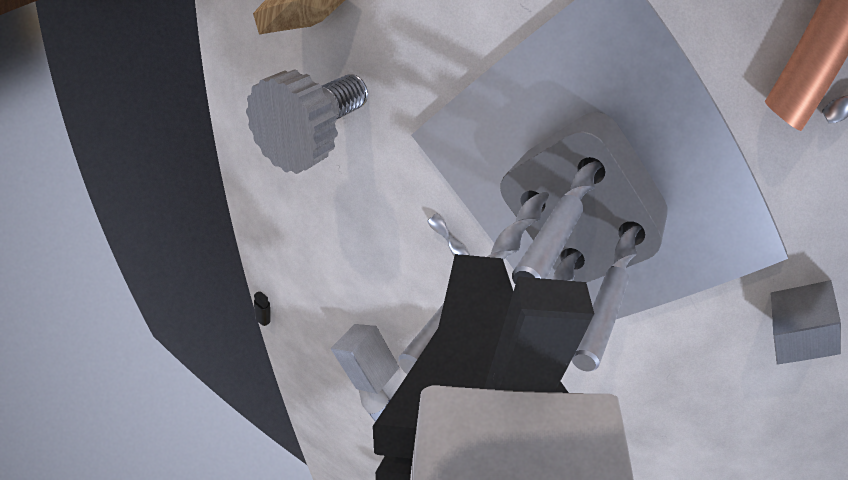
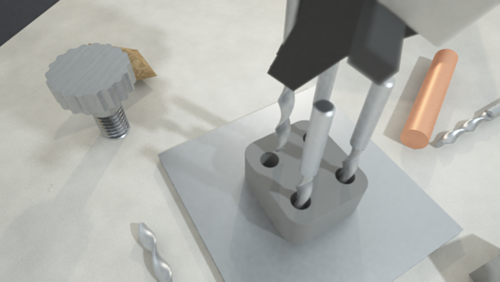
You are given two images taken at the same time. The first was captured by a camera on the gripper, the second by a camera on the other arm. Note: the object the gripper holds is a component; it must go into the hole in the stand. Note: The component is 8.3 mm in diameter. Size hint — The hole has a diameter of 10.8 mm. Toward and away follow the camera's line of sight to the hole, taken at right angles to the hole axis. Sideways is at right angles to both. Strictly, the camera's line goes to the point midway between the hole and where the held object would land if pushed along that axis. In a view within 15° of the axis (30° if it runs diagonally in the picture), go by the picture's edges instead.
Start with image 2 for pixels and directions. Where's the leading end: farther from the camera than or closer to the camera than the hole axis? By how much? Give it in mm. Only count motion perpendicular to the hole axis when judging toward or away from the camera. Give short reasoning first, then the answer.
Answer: Image 2: leading end at (280, 147), hole at (269, 159)
Image 1: leading end at (541, 199), hole at (532, 202)
Let g be the gap along the axis, d the offset away from image 2's camera, and s the offset to the right in image 2
s ≈ 5.4 mm
In image 2 it looks 7.4 mm out along the axis: 0.58 g + 0.81 d - 0.02 s = 7.4
In image 1 it looks -3.1 mm out along the axis: 0.57 g - 0.71 d - 0.42 s = -3.1
Solving: g = 5.3 mm, d = 5.5 mm
=> farther, 5.5 mm

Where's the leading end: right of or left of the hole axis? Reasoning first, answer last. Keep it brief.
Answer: Leading end at (280, 147), hole at (269, 159)
Gap along the axis ≈ 5.3 mm
Pushed straight in, it lands at (280, 153)
Its miss has a component of 9.6 px right
Scale that way ≈ 1.78 px/mm
Offset = 9.6 / 1.78 = 5.4 mm
=> right
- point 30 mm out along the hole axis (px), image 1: (504, 241)
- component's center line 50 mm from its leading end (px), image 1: (486, 272)
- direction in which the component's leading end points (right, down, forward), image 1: [0.53, -0.51, 0.68]
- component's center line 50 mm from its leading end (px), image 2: (288, 78)
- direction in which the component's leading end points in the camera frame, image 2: [0.00, 0.62, 0.78]
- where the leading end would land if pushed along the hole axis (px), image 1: (545, 192)

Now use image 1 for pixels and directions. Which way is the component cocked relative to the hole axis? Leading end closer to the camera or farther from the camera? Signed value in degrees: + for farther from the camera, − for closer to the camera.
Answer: 0
